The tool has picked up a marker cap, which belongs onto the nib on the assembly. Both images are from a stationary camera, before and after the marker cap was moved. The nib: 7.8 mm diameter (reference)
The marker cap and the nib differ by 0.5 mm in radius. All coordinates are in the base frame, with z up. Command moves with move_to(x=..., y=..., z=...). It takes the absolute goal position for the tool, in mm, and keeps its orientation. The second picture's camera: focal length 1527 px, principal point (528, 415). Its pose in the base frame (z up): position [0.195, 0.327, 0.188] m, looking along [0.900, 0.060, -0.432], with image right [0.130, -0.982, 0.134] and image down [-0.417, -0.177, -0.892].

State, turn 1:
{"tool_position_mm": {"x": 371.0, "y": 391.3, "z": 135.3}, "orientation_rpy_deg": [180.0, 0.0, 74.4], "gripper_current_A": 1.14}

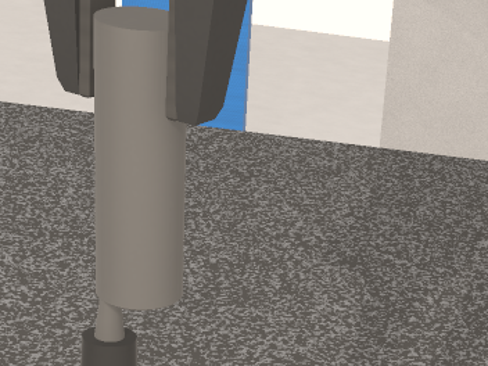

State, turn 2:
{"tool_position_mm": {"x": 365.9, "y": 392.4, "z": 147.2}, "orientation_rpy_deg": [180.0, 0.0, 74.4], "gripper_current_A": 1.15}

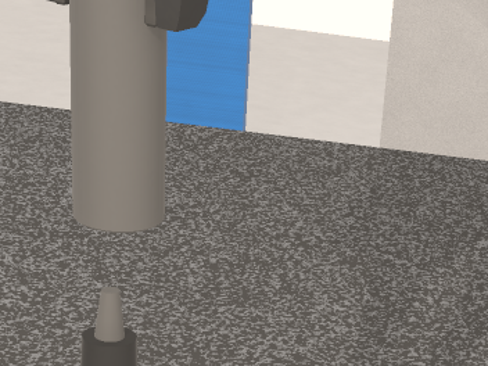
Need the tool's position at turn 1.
{"x": 371.0, "y": 391.3, "z": 135.3}
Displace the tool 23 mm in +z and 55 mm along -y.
move_to(x=365.9, y=337.4, z=170.2)
